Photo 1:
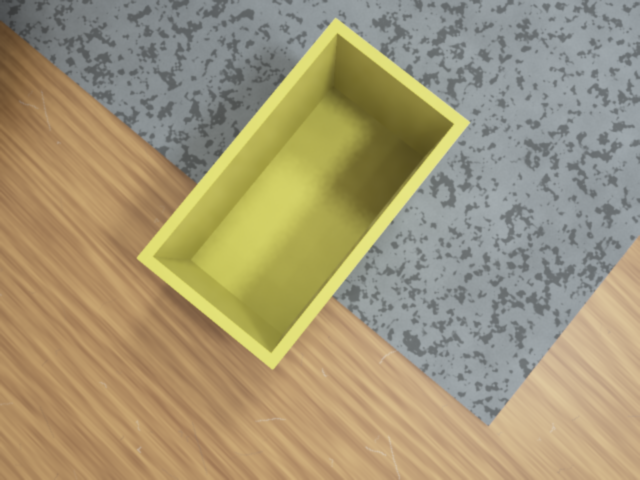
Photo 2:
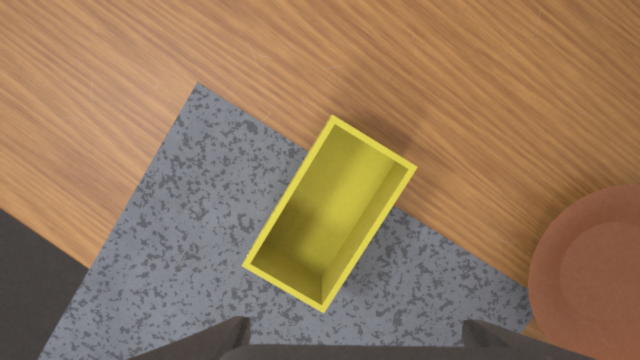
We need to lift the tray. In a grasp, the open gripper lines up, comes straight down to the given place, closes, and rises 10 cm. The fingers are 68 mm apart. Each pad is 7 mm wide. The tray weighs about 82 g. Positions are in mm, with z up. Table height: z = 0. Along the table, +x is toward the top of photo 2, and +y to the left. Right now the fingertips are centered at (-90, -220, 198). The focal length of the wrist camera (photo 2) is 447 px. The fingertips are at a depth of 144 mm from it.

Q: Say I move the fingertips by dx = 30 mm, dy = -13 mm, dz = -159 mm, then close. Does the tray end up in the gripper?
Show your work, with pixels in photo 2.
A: Open fingertips: (306, 172) and (408, 173)
Their height above the table: 39 mm
Way in: a finger hits the tray at (302, 176).
Answer: No
